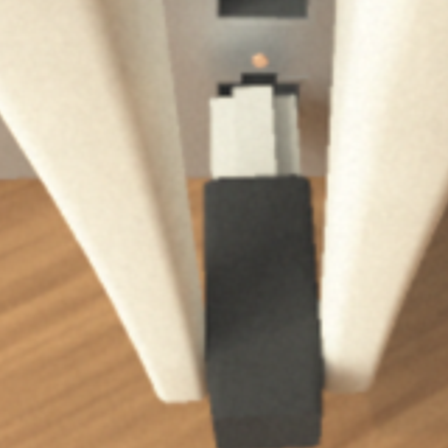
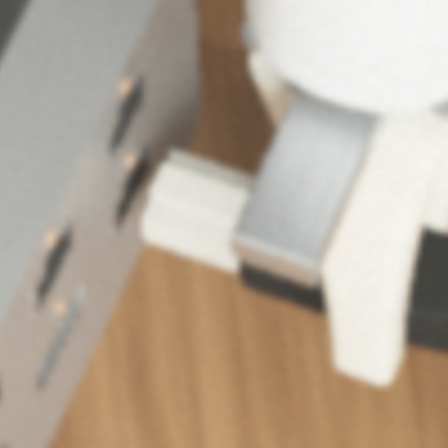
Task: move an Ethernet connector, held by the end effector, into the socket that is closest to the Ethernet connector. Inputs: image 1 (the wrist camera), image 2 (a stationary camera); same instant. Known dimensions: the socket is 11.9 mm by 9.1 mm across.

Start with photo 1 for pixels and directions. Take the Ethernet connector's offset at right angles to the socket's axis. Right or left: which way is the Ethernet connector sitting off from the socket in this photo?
left
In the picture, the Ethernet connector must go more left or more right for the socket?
More right
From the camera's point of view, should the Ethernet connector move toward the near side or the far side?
Toward the far side.
